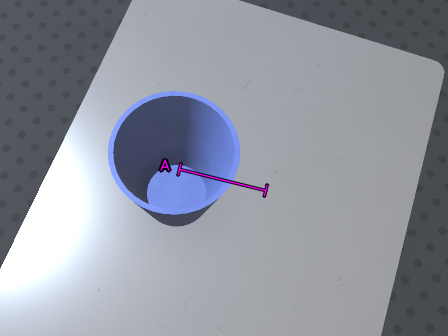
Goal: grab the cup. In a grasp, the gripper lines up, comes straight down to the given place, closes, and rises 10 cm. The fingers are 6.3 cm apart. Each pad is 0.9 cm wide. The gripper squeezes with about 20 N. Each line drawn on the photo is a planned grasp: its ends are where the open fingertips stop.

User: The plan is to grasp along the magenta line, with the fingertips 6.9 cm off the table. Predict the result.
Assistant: It's held firmly, and lifts cleanly.
